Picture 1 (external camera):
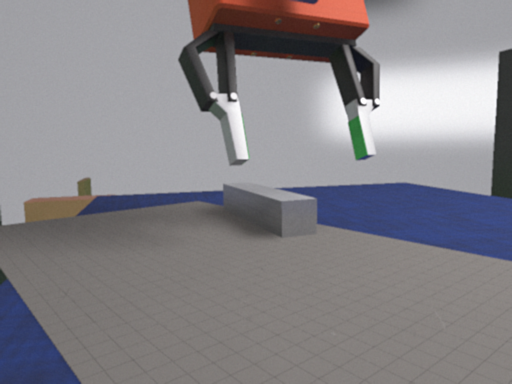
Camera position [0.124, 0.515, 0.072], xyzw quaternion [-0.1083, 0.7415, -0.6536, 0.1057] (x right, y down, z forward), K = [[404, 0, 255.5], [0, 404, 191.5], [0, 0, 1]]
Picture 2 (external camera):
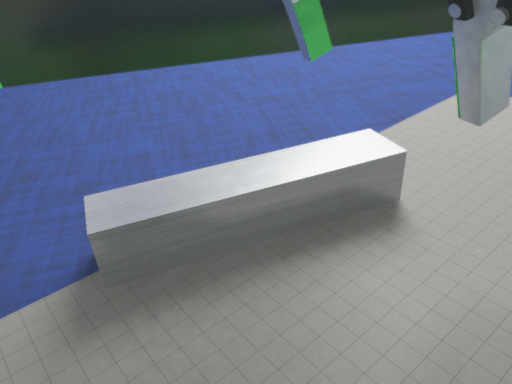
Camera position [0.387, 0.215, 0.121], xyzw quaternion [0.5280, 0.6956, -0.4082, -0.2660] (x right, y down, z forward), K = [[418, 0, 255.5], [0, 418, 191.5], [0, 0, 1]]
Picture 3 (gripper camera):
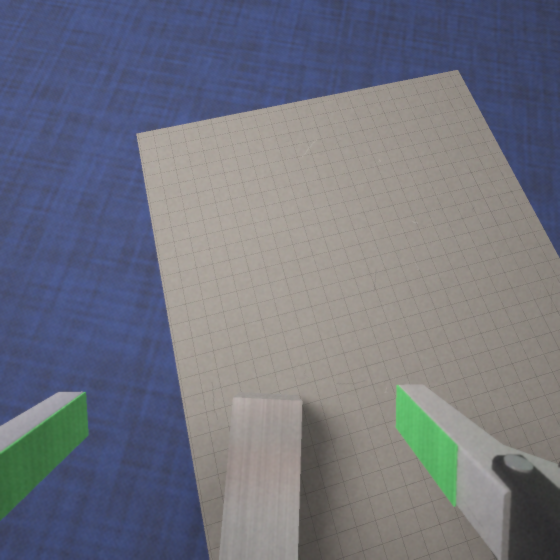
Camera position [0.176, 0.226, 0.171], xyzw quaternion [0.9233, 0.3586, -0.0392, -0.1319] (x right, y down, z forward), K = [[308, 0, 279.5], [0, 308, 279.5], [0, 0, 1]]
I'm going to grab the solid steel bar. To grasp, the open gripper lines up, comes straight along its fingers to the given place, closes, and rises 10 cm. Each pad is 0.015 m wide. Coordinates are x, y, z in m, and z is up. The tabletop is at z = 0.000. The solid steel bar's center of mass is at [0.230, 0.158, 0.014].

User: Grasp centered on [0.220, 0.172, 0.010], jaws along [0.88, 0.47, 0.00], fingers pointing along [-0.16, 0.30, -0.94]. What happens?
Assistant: It's held firmly, and lifts cleanly.
